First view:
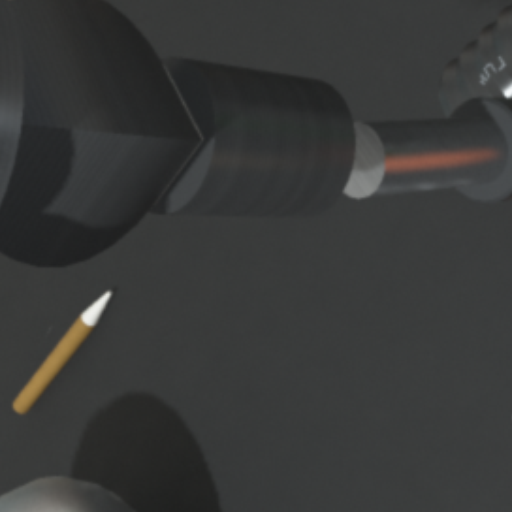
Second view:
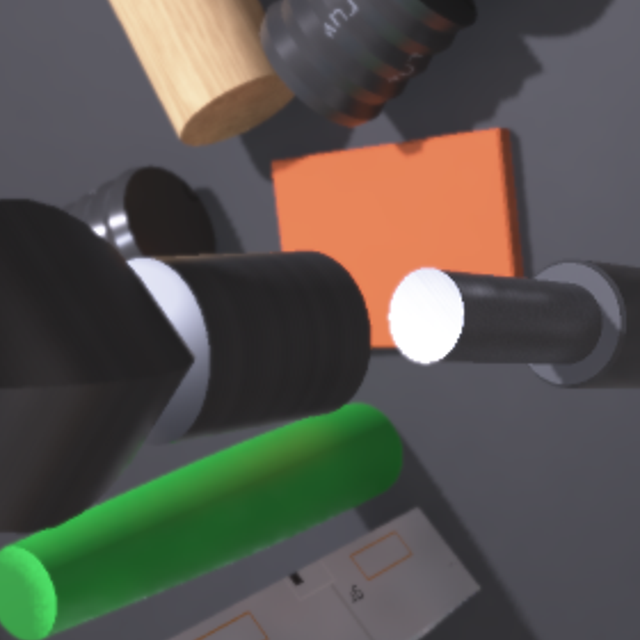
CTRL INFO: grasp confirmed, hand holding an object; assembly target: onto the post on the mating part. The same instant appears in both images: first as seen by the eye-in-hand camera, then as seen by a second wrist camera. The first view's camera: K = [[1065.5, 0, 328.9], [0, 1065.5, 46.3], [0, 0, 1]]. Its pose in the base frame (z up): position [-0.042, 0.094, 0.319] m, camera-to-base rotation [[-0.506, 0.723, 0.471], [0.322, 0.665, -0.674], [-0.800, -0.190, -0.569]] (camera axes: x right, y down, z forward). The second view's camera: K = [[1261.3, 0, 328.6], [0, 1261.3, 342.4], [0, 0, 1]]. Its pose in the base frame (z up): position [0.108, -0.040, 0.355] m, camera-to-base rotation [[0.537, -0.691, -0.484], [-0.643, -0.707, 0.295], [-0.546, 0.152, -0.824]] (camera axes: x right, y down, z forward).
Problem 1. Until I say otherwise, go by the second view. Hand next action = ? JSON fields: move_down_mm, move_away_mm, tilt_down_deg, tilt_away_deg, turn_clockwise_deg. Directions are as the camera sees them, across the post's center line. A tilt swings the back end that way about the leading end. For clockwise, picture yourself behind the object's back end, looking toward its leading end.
{"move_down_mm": -2.8, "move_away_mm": -4.5, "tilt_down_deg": -6, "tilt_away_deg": 0, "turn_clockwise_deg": 0}
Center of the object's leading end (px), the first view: (306, 147)
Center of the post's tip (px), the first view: (356, 160)
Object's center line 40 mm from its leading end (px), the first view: (47, 124)
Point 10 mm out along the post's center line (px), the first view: (309, 163)
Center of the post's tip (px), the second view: (425, 315)
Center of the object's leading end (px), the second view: (311, 333)
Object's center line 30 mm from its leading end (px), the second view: (98, 357)
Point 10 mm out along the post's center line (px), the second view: (371, 311)
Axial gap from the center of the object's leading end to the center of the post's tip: 0.0151 m
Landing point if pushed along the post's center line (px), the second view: (396, 336)
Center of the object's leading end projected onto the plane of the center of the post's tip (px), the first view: (379, 143)
